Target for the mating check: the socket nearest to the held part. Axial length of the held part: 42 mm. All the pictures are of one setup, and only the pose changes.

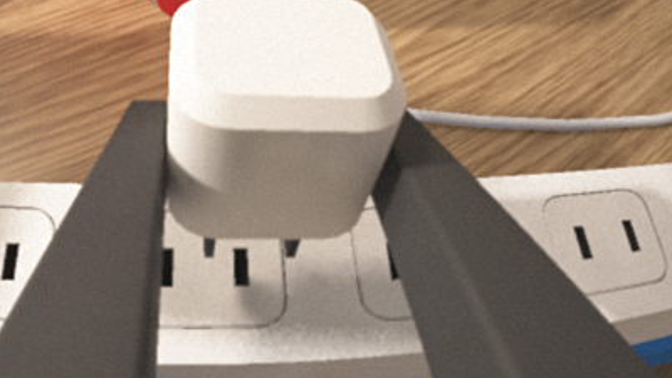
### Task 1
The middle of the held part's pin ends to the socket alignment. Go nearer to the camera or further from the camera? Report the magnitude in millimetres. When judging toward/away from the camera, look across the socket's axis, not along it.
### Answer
1 mm nearer
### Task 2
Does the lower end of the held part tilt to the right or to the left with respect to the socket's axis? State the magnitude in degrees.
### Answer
2° left
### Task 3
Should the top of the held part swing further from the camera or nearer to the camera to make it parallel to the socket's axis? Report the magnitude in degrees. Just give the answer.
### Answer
6° nearer

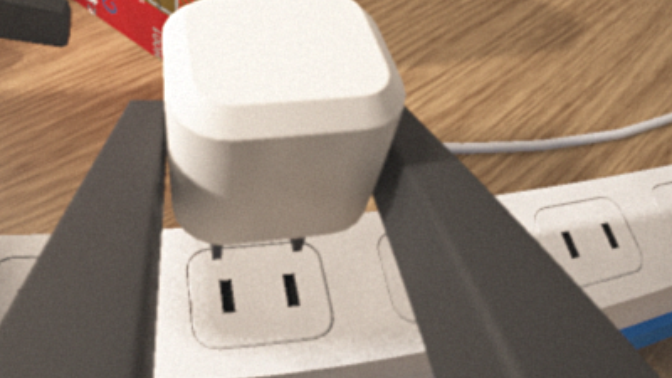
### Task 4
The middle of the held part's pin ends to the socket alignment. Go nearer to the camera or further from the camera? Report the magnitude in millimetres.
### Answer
3 mm further
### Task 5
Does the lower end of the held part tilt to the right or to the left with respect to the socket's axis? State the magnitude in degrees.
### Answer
1° right
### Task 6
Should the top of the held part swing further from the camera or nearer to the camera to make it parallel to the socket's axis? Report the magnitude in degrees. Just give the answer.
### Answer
1° nearer
